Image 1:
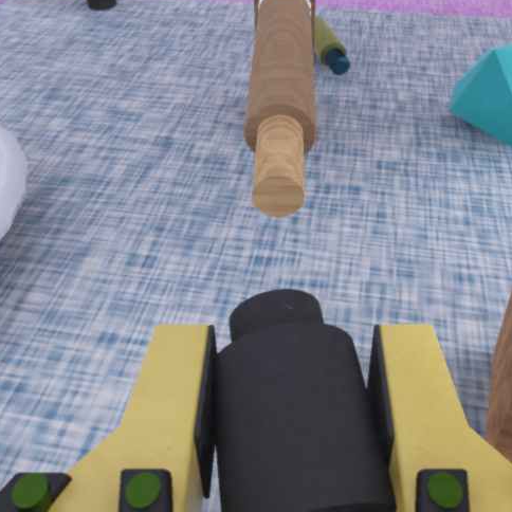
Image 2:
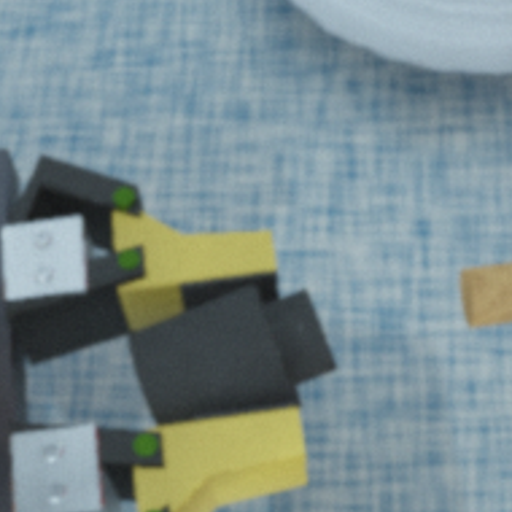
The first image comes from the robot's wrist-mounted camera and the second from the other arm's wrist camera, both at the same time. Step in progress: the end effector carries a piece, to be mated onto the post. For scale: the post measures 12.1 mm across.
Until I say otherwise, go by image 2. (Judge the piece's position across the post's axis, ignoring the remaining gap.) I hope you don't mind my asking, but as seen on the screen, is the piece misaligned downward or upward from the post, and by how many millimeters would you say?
Downward, 2.1 mm
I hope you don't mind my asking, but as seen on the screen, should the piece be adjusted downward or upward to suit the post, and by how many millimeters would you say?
Upward, 2.1 mm
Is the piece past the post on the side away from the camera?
Yes
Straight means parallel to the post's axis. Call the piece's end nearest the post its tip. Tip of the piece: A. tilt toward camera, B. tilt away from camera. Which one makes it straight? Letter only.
B
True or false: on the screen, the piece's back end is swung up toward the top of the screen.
False
